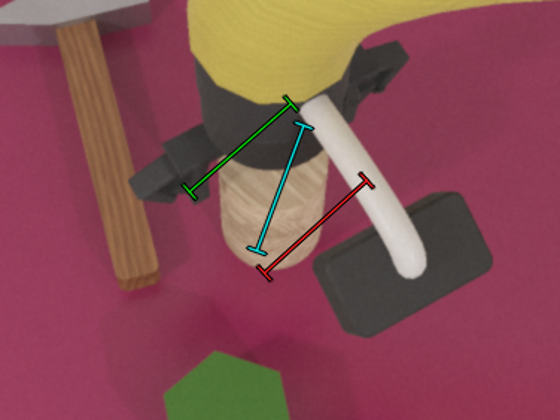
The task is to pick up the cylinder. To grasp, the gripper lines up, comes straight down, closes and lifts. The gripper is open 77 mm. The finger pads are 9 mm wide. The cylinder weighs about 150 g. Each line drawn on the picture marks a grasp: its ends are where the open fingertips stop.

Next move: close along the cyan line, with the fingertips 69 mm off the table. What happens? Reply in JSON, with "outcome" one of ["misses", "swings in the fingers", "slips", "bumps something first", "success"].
{"outcome": "success"}
